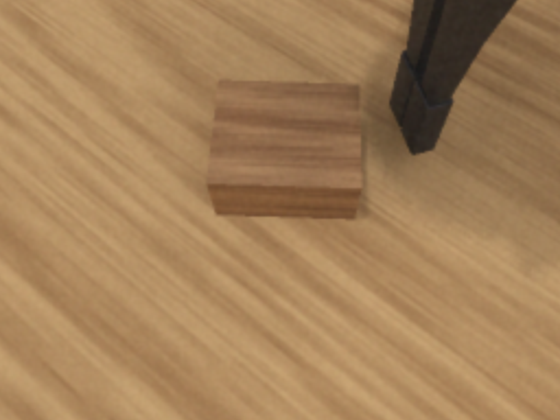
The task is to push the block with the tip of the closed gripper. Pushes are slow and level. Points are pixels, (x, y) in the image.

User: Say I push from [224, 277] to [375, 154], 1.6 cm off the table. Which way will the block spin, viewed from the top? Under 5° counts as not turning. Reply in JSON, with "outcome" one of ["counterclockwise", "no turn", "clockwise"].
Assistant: {"outcome": "counterclockwise"}
